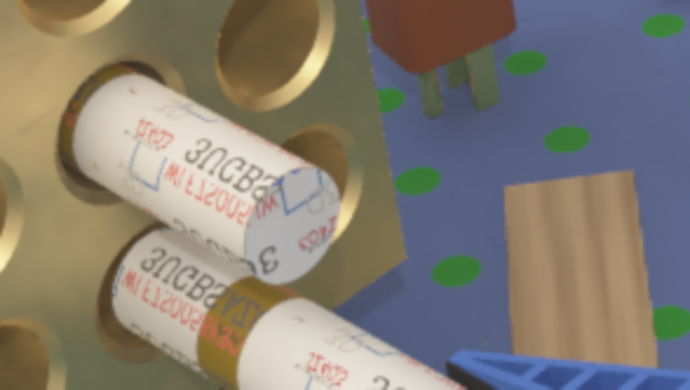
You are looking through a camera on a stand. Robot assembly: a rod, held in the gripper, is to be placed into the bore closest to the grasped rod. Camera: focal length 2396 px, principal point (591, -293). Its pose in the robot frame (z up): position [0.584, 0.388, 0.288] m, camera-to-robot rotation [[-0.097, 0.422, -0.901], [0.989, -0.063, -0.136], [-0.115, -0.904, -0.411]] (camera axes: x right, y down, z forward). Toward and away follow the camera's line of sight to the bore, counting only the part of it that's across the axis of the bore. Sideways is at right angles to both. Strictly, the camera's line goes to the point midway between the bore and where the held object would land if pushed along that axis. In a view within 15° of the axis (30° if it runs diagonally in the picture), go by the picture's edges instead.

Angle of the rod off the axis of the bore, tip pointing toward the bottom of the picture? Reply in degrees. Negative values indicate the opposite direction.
+1
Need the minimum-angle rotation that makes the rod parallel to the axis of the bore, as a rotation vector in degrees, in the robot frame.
[0, 0, -1]
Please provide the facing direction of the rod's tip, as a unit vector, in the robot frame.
[-0.61, -0.80, 0.00]
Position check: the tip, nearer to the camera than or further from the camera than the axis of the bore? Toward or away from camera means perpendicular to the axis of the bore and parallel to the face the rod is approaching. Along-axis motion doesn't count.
nearer
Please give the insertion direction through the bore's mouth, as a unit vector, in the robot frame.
[-0.62, -0.78, 0.00]
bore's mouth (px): (160, 289)
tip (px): (157, 279)
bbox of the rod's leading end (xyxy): [112, 227, 201, 331]
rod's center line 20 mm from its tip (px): (230, 322)
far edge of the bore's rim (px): (198, 314)
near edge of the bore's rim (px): (119, 264)
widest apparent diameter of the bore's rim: 137 px
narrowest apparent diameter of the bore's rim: 93 px
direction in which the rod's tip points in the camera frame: [-0.73, -0.20, 0.66]
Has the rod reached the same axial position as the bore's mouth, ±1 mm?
yes
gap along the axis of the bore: 0.0 cm
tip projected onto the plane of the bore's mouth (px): (156, 278)
